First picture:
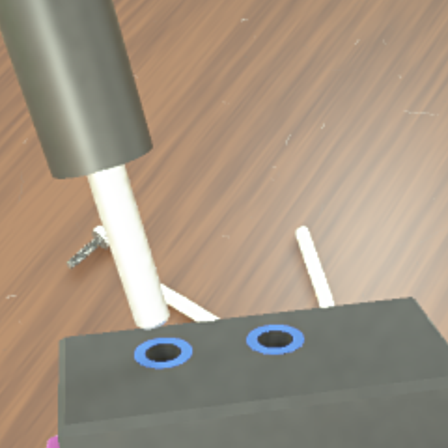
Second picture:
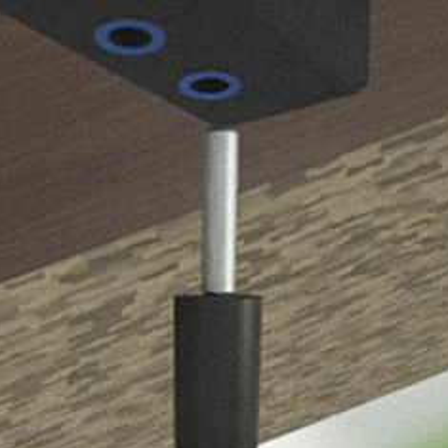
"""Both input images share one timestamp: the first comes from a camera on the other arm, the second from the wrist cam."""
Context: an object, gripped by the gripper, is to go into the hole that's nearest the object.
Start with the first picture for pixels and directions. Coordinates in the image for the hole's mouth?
(163, 352)

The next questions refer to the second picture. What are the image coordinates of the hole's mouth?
(209, 85)

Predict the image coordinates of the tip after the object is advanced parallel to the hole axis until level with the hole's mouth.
(220, 85)

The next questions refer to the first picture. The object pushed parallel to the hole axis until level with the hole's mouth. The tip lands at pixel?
(158, 357)

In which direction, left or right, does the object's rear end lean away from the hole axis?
Left

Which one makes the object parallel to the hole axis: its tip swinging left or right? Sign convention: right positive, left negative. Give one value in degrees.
-10

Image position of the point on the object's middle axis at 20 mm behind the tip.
(95, 139)

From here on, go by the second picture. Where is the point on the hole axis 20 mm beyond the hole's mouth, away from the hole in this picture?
(208, 272)

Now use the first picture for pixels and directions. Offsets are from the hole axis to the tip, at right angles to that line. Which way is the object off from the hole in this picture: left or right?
left

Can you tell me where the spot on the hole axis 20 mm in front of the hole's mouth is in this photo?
(143, 181)

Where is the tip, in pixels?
(154, 323)

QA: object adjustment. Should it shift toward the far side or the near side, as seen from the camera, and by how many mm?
Far side, 1.0 mm

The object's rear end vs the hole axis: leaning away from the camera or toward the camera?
Away

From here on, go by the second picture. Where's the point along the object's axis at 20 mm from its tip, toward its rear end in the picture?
(217, 313)

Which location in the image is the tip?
(220, 128)
